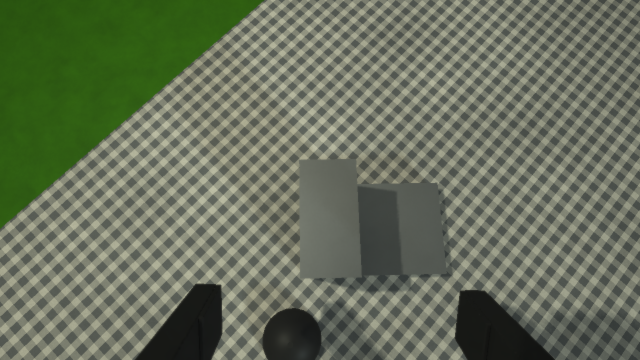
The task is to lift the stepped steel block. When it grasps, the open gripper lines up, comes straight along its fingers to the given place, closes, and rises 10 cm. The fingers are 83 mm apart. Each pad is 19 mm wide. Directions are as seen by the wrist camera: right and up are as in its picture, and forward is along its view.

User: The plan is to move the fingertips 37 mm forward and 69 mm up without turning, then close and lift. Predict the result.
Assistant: The fingers miss it, and close on air.

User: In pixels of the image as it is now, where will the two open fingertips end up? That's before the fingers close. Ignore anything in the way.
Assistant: [243, 126] and [426, 132]

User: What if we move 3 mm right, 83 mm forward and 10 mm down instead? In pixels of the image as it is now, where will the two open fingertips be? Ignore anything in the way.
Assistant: [265, 275] and [408, 278]

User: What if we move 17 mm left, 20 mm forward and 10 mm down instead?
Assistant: [193, 316] and [396, 321]

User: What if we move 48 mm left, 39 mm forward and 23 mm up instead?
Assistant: [141, 228] and [321, 232]
